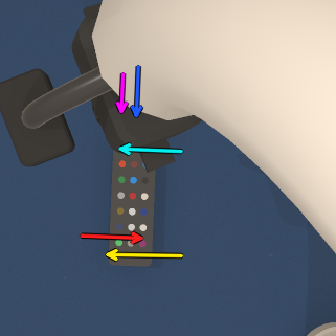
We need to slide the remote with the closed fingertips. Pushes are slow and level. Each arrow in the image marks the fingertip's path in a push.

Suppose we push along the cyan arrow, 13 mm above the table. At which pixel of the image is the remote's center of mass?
(133, 184)

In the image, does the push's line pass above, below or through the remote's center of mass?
Above it

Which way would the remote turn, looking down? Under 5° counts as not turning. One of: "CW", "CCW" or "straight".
CCW
